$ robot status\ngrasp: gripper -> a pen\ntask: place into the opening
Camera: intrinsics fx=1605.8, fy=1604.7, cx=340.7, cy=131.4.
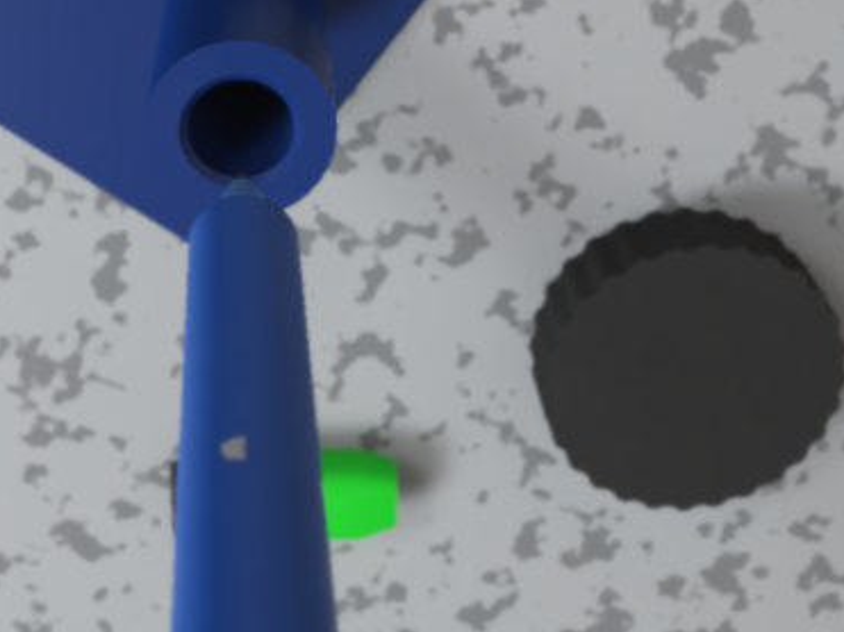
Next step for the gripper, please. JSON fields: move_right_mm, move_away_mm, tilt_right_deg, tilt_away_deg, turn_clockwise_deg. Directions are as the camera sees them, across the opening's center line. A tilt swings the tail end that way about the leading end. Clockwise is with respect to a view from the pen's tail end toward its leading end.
{"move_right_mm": -0.3, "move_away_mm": 0.1, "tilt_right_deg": -1, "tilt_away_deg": 1, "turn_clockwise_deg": 0}
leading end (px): (241, 177)
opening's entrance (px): (240, 132)
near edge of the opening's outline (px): (242, 81)
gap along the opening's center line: 13 mm
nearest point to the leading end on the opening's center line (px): (239, 178)
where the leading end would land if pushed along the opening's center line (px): (243, 131)
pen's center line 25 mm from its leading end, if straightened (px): (238, 287)
